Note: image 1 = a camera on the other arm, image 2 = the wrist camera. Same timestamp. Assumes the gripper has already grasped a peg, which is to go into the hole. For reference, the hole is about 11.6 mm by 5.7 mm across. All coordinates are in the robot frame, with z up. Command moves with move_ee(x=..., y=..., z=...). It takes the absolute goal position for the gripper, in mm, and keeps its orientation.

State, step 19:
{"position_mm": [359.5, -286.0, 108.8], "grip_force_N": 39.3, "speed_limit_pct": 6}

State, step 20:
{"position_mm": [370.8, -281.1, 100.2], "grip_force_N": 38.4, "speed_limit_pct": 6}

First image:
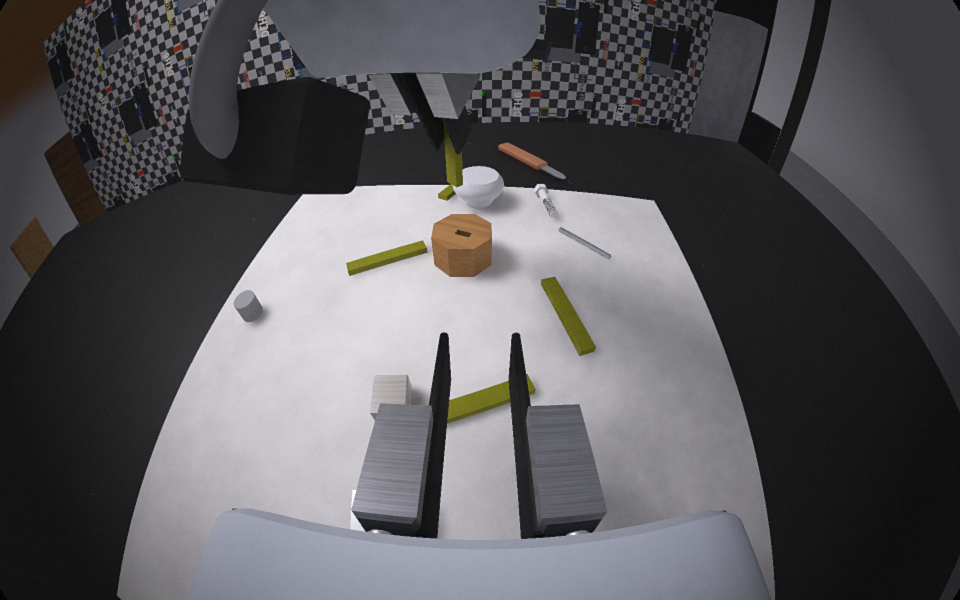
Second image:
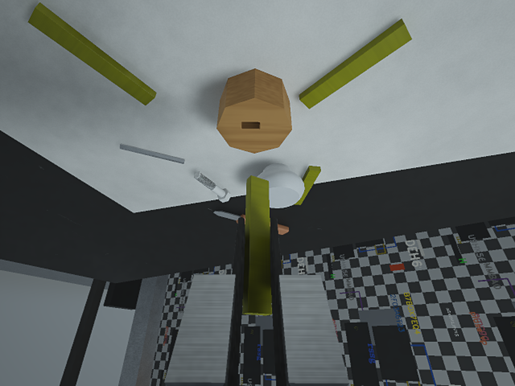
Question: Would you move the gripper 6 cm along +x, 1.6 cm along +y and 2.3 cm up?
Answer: move_ee(x=430.8, y=-265.1, z=123.2)
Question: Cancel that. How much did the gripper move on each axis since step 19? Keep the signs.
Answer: [11.3, 4.9, -8.6]
